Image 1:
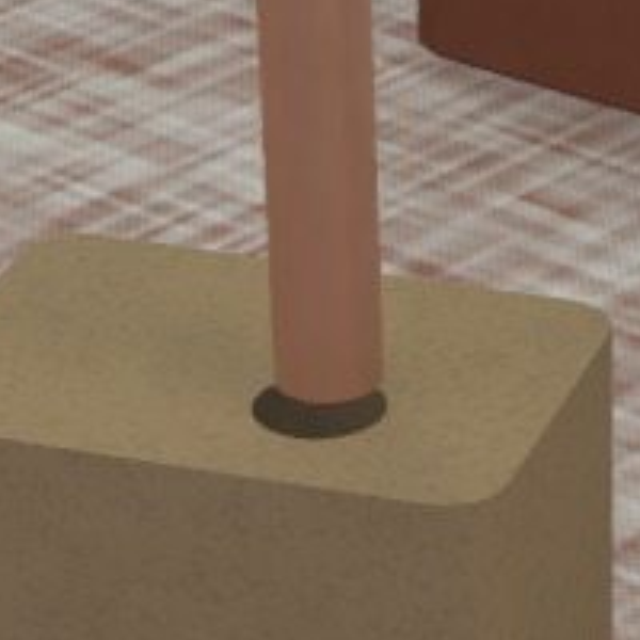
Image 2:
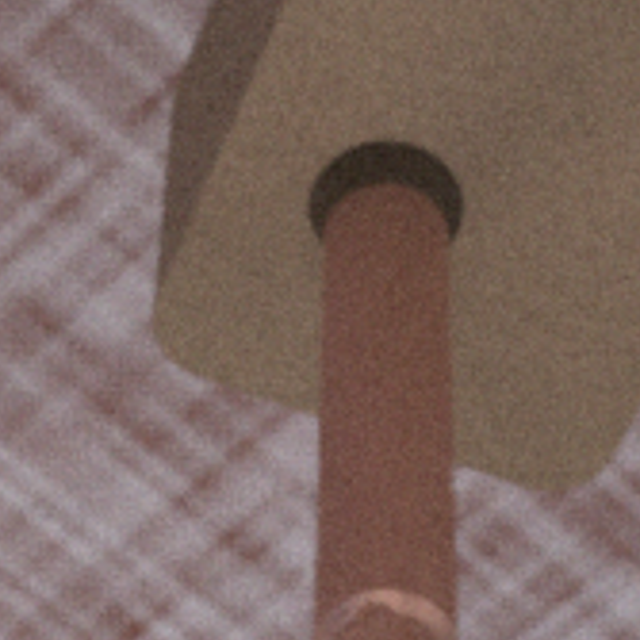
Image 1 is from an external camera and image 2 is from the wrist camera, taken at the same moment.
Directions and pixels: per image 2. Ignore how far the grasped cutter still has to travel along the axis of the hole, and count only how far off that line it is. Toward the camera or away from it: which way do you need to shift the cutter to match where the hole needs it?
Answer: Toward
